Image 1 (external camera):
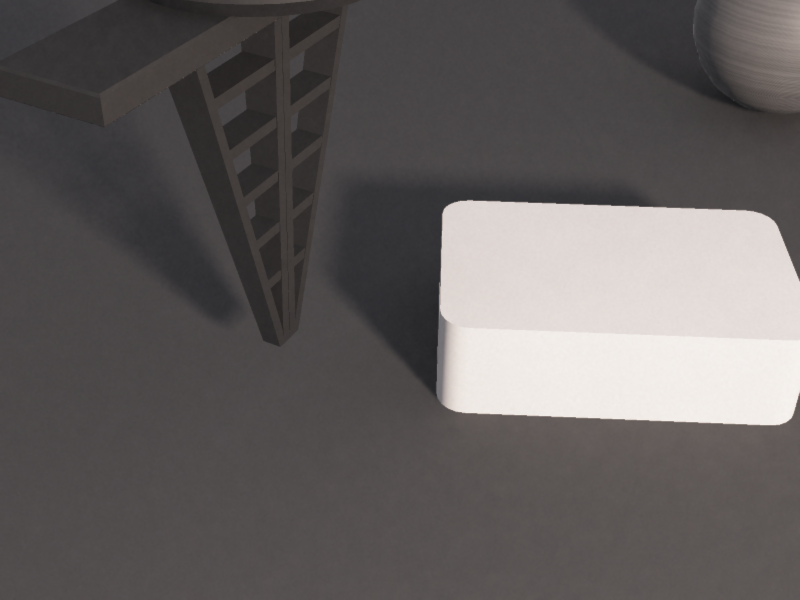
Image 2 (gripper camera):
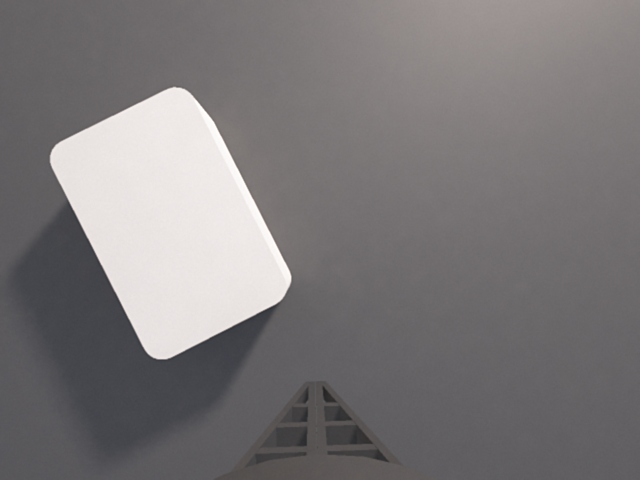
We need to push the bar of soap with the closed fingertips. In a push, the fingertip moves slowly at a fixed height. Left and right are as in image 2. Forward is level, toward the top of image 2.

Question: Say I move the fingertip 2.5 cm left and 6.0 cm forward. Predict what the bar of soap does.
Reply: It slides, and turns counterclockwise by about 15° (seen from above).

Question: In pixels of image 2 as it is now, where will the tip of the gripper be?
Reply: (253, 240)

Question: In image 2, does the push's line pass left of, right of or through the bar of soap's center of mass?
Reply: Right of it
